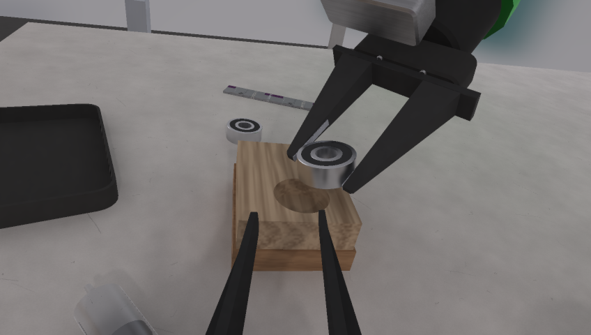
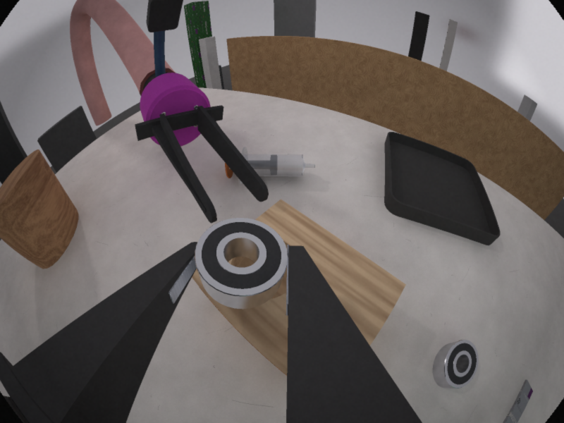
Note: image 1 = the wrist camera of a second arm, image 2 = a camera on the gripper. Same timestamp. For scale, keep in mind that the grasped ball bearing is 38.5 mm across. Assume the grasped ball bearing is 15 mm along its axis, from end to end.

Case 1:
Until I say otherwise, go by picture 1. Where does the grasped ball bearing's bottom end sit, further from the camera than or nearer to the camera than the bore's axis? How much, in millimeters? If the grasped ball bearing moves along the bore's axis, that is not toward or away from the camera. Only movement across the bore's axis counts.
4.8 mm further
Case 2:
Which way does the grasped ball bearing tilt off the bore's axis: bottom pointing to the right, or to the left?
Right
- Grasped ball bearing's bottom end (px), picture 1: [326, 173]
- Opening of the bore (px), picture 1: [301, 194]
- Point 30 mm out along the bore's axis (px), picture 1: [309, 157]
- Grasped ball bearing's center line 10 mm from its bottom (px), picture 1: [326, 159]
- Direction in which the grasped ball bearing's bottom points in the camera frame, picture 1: [0.05, 0.86, 0.51]
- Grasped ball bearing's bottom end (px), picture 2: [241, 269]
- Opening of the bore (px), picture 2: [264, 266]
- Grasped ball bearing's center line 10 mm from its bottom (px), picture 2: [241, 258]
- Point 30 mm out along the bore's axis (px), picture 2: [258, 237]
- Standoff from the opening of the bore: 18.4 mm
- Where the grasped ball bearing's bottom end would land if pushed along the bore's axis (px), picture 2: [247, 283]
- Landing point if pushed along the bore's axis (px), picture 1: [321, 195]
